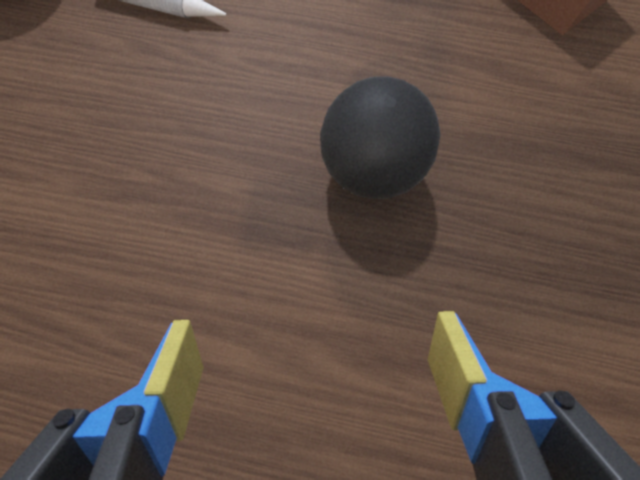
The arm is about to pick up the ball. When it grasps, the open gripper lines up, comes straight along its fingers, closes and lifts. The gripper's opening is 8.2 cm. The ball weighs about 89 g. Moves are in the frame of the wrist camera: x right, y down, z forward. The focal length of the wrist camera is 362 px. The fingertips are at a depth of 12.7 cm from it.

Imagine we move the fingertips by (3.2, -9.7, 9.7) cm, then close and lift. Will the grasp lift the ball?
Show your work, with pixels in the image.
Open fingertips: (302, 141) and (434, 138)
Their height above the table: 1.5 cm
Way in: clear.
The fingers overlap it by 5.3 cm from their tips.
Width at the pads: 6.5 cm
Once gripped, the pads press on it head-on.
Weight: about 89 g
Center of mass: (378, 140)
The pads can hold that.
Answer: Yes
